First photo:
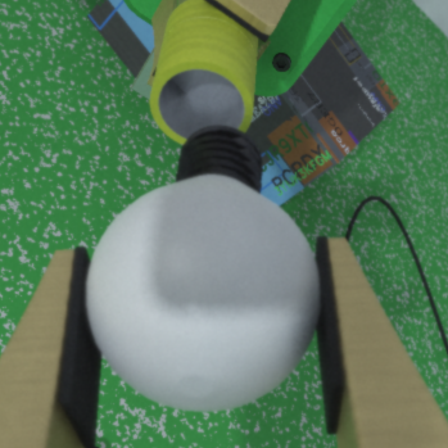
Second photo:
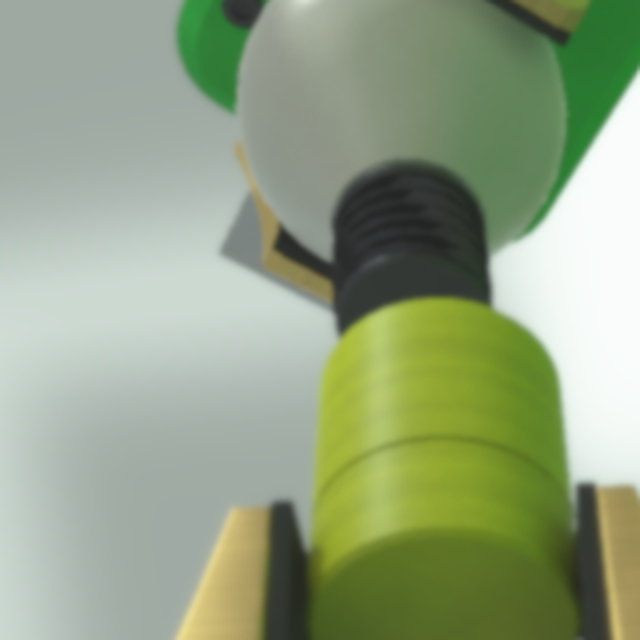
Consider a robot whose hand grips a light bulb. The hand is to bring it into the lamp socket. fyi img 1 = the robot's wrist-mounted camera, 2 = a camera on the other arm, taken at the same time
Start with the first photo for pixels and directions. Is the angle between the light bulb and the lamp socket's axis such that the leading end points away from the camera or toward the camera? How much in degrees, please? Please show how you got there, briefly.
Leading end at [221, 158]
30 mm back along its center line: [207, 283]
If it were straight, that would be at [207, 289]
The difference has a component of 5.6 px toward the camera
At about 4.81 px/mm, that's 5.6 / 4.81 = 1.2 mm
Its rear end leans asin(1.2 / 30) = 2° that way, so its leading end points away from the camera
Answer: Away, 2 deg
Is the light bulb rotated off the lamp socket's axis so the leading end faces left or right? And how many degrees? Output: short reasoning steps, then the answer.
Leading end at [221, 158]
30 mm back along its center line: [207, 283]
If it were straight, that would be at [207, 289]
The difference has a component of 1.0 px left
At about 7.16 px/mm, that's 1.0 / 7.16 = 0.1 mm
Its rear end leans asin(0.1 / 30) = 0° that way
Answer: 0 deg
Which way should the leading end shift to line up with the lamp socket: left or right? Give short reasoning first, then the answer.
Leading end at [221, 158], lamp socket at [201, 107]
Gap along the axis ≈ 14.7 mm
Pushed straight in, it lands at [227, 108]
Its miss has a component of 25.7 px right
Scale that way ≈ 5.61 px/mm
Offset = 25.7 / 5.61 = 4.6 mm
Answer: Left
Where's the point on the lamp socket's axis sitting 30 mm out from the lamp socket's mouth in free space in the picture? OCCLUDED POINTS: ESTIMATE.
[184, 219]
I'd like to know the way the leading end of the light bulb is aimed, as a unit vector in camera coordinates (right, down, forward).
[-0.01, -0.72, 0.69]
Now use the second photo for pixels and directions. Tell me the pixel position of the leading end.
[414, 323]
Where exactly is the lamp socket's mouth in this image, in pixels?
[441, 398]
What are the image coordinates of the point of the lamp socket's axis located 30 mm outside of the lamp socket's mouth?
[438, 181]
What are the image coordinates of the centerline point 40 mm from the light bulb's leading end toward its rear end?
[401, 74]
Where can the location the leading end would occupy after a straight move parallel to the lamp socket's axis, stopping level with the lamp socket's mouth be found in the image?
[414, 438]
